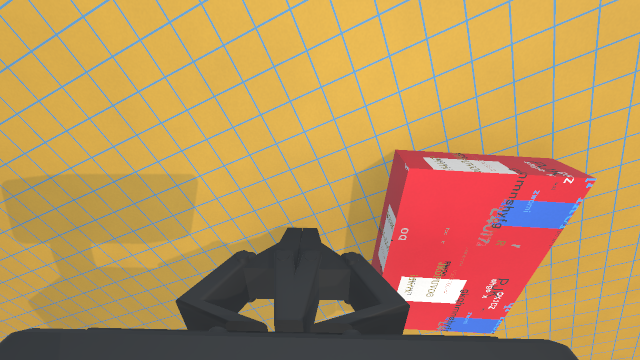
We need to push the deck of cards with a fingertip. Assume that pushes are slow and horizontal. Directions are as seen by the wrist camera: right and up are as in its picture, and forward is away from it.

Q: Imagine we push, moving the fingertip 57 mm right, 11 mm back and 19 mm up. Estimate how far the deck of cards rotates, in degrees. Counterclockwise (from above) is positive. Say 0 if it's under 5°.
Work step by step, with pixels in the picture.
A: The push goes from (302, 242) to (438, 204).
In the picture, it goes mostly right.
The center of mass is at (450, 252). Projected to the push's height, it's at (446, 247).
The push's line passes above the center of mass.
Pushing right, above the center of mass, turns it clockwise.
Answer: -30

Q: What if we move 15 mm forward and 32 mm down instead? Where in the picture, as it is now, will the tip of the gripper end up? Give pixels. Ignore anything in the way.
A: (305, 295)

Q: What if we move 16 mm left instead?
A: (268, 242)
